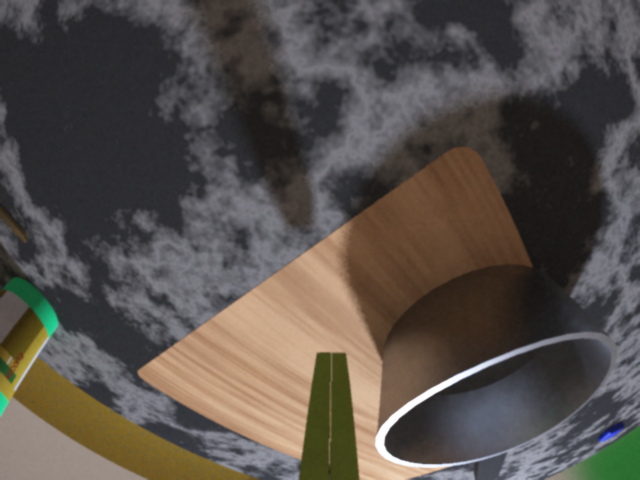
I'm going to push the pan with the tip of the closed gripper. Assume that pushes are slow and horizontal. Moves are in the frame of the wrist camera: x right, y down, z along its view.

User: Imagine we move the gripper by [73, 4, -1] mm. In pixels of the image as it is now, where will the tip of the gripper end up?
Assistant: [493, 357]

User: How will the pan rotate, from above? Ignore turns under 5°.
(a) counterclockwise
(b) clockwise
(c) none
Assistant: b
